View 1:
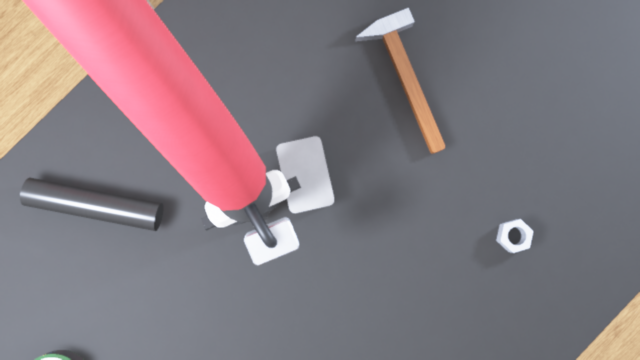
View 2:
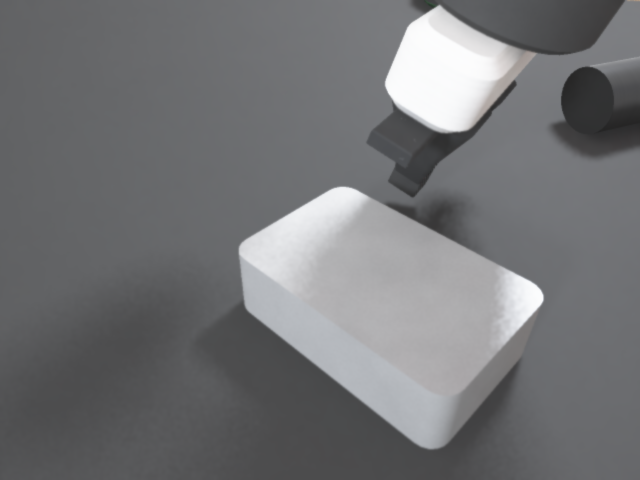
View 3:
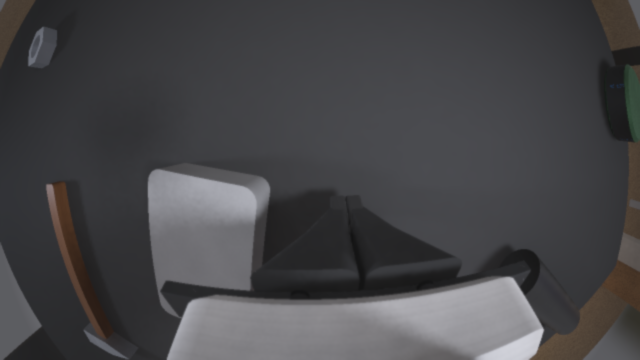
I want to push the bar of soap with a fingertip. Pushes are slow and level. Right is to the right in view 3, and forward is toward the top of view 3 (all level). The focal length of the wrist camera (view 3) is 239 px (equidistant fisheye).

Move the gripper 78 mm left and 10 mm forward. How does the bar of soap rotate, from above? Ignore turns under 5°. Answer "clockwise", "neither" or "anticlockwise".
anticlockwise

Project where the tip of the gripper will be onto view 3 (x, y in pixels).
(195, 185)

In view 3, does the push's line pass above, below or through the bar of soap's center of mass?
Above it
